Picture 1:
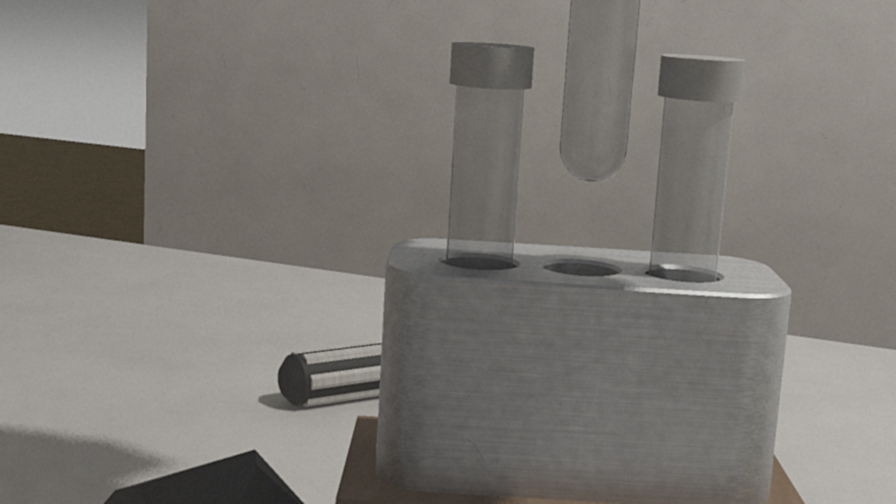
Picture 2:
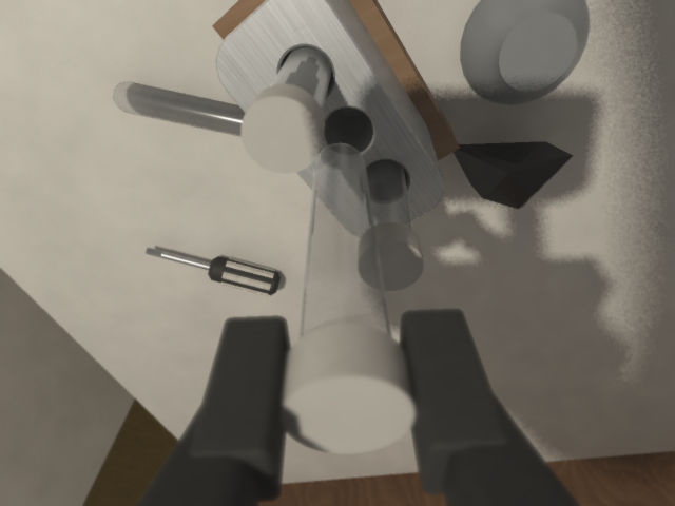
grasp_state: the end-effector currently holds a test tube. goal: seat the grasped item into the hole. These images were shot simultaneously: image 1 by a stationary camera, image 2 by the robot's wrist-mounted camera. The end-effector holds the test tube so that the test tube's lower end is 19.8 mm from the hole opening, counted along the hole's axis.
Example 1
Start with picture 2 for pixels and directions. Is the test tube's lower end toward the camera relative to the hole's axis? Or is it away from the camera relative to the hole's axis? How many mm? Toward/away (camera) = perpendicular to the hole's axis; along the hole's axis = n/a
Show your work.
Picture 2: leading end at (339, 159), hole at (348, 133)
Picture 1: leading end at (590, 181), hole at (581, 267)
Let g be the gap along the axis, d the offset away from picture 2's camera, and s the offset to the right in picture 2
s ≈ -2.0 mm
In picture 2 it looks 8.1 mm out along the axis: 0.38 g + 0.92 d + 0.02 s = 8.1
In picture 1 it looks 19.8 mm out along the axis: 0.98 g + 0.12 d - 0.16 s = 19.8
Solving: g = 19.8 mm, d = 0.7 mm
So: Away, 0.7 mm

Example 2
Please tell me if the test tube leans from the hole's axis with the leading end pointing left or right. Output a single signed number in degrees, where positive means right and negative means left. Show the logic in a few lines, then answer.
Leading end at (339, 159)
50 mm back along its center line: (342, 253)
If it were straight, that would be at (327, 261)
The difference has a component of 14.0 px right
At about 4.64 px/mm, that's 14.0 / 4.64 = 3.0 mm
Its rear end leans asin(3.0 / 50) = 3° that way, so its leading end points left
So: -3

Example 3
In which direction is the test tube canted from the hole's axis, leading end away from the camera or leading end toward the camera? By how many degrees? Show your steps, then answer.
If it were straight, the test tube would be seen about 26° from end-on
It's seen about 23° from end-on
Its rear end leans 26 - 23 = 3° toward the camera, so its leading end points away from the camera
So: Away, 3°

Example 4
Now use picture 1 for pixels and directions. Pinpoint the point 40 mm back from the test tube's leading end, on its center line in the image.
(605, 4)

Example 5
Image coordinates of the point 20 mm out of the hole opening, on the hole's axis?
(587, 181)

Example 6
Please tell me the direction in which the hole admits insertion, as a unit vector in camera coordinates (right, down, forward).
[-0.06, 0.98, 0.20]

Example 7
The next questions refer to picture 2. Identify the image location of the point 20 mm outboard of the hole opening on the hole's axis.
(346, 158)

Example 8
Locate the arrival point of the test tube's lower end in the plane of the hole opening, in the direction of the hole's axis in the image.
(342, 134)

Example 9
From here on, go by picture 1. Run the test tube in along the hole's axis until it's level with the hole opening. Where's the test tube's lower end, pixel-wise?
(584, 265)
